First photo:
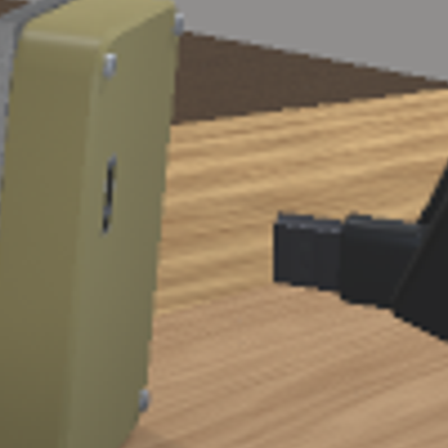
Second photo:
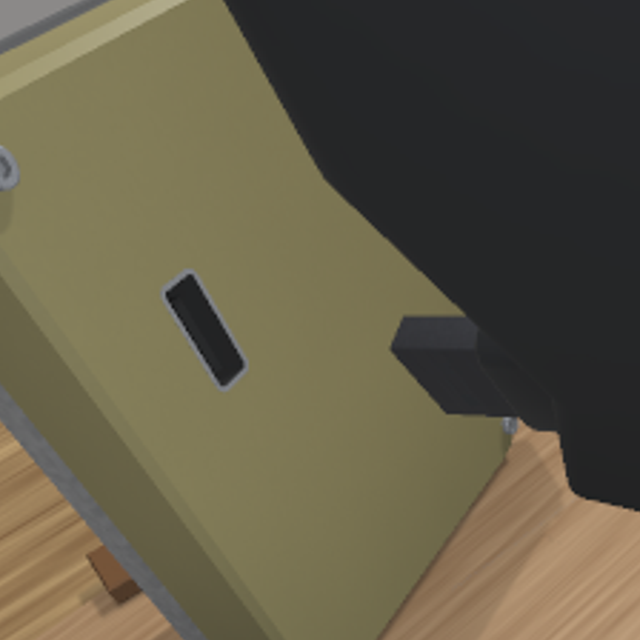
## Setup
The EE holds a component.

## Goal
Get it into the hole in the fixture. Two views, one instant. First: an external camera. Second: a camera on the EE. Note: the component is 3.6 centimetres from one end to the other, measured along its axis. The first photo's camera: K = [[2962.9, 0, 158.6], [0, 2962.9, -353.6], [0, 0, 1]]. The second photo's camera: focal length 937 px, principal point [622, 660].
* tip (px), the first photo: [275, 247]
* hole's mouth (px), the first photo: [108, 195]
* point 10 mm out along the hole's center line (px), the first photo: [164, 202]
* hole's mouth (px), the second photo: [207, 331]
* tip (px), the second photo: [424, 367]
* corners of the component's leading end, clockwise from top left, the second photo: [402, 314], [458, 383], [445, 415], [387, 349]
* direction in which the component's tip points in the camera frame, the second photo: [-0.89, -0.16, 0.43]
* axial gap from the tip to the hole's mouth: 30.3 mm
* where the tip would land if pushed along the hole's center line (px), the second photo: [229, 369]
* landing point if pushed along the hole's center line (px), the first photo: [106, 224]
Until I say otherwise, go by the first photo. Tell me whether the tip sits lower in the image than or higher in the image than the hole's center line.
lower
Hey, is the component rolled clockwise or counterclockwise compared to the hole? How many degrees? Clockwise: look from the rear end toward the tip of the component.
counterclockwise, 21 degrees
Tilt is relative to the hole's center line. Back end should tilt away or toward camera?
away
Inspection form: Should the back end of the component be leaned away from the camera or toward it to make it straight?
The back end should be leaned 2° away from the camera.
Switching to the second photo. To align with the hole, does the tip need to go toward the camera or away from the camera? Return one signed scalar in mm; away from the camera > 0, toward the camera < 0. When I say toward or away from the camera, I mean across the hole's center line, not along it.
-2.6
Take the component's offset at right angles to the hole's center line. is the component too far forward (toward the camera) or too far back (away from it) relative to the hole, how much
too far back, 2.6 mm
